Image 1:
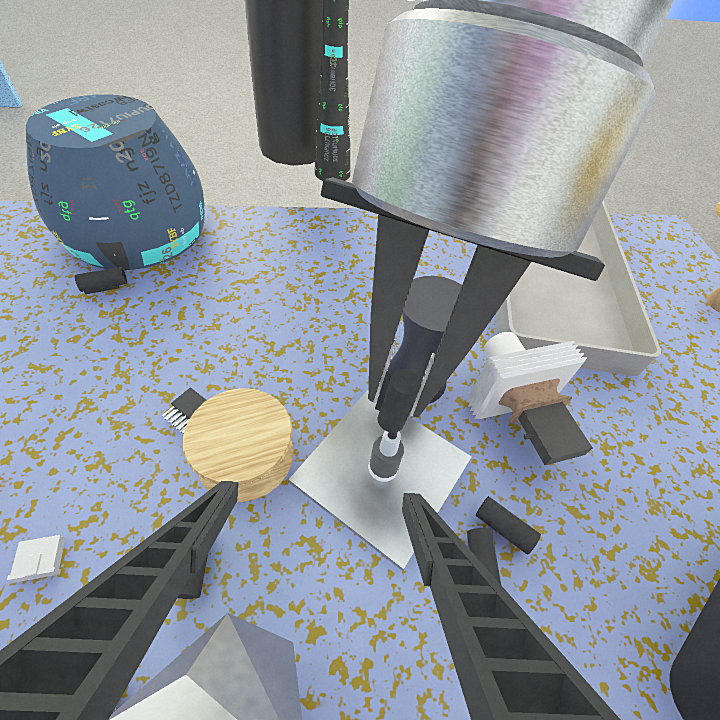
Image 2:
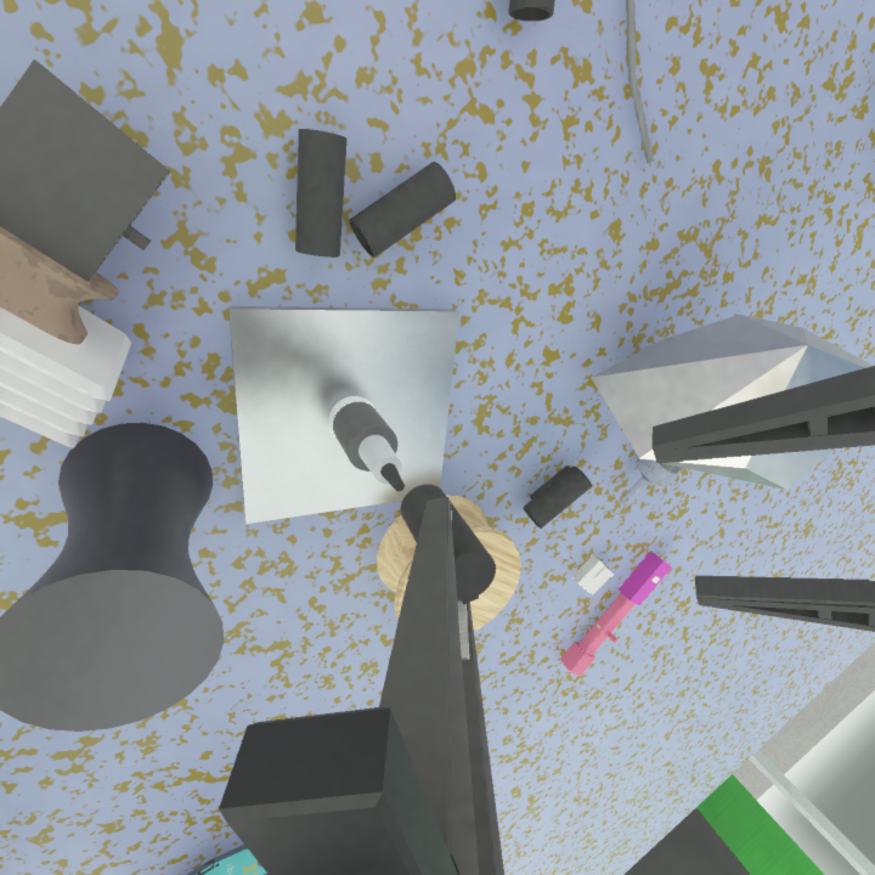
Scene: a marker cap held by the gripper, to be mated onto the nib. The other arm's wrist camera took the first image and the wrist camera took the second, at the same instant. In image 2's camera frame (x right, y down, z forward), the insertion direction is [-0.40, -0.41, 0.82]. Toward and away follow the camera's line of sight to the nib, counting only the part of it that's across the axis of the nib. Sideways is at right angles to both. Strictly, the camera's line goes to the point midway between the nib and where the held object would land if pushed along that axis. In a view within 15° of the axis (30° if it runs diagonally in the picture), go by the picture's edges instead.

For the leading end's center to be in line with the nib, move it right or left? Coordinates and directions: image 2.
Left
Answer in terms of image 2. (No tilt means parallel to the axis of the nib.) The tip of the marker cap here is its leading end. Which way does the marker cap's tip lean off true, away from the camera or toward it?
Away
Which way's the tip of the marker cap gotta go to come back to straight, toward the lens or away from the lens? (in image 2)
Toward
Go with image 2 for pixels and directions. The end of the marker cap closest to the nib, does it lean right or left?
It leans right.
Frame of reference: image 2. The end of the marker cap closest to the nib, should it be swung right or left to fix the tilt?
It should be swung left.
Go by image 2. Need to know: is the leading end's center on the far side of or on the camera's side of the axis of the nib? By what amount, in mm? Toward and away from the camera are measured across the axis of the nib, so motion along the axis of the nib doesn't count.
Far side, 3.0 mm
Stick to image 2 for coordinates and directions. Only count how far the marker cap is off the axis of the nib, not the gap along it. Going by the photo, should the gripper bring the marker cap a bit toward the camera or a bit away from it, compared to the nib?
A bit toward the camera, 3.0 mm.
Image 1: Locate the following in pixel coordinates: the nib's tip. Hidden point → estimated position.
(394, 425)
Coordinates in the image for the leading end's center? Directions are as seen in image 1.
(391, 420)
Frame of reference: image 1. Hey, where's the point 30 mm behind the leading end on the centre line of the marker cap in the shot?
(405, 382)
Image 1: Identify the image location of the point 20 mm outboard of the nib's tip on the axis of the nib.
(401, 403)
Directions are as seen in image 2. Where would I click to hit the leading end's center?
(423, 504)
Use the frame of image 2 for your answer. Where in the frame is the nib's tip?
(399, 486)
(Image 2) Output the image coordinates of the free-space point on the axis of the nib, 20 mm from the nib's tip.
(427, 527)
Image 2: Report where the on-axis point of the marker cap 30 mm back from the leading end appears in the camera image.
(467, 574)
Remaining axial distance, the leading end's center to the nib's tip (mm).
8.6 mm
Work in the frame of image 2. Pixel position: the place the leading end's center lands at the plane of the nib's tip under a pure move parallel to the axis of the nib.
(411, 488)
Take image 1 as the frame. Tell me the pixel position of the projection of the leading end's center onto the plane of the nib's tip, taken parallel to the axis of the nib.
(388, 429)
